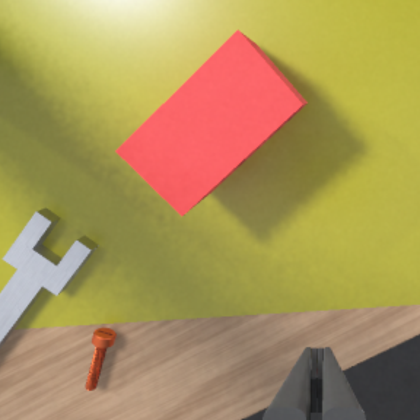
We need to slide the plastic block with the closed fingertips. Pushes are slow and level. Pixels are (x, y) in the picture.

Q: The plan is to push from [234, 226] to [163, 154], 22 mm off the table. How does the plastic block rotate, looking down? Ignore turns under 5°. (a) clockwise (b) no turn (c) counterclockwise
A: a
